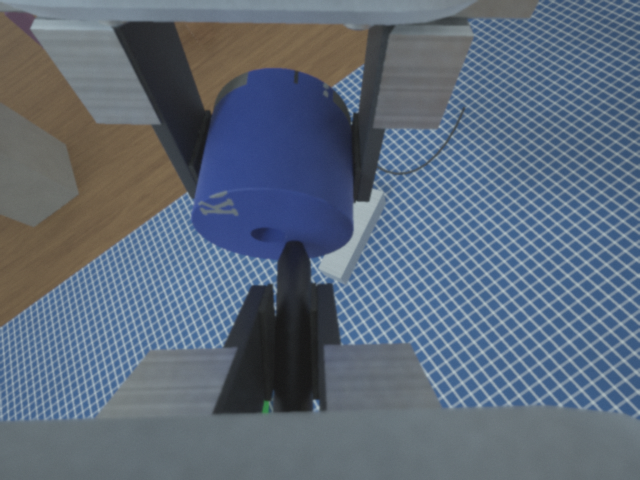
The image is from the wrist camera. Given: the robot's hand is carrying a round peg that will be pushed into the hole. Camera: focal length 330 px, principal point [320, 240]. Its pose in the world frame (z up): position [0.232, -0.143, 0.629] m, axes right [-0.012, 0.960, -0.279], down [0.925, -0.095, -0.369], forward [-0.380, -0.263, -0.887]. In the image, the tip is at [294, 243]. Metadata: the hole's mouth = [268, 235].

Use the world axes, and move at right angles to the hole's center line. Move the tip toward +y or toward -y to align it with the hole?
-y

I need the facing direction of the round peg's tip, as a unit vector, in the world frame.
[-1.00, -0.05, -0.02]

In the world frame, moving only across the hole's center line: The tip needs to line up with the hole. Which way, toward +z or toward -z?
+z

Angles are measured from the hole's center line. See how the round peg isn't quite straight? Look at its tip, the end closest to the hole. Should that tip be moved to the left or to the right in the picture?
Right

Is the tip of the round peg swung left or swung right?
It's swung left.

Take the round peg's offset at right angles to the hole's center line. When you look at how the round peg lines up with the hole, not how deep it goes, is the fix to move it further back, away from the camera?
No

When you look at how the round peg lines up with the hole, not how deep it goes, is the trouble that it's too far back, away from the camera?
Yes

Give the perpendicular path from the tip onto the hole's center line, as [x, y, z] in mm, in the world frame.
[-0.2, -5.0, 6.4]
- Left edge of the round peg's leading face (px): [285, 243]
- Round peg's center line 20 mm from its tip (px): [293, 315]
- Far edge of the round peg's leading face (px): [293, 247]
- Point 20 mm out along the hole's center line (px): [261, 310]
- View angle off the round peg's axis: 66°
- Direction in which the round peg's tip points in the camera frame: [-0.03, -0.91, 0.41]

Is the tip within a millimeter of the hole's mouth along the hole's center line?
Yes
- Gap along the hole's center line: 0.3 mm
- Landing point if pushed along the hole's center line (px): [294, 243]
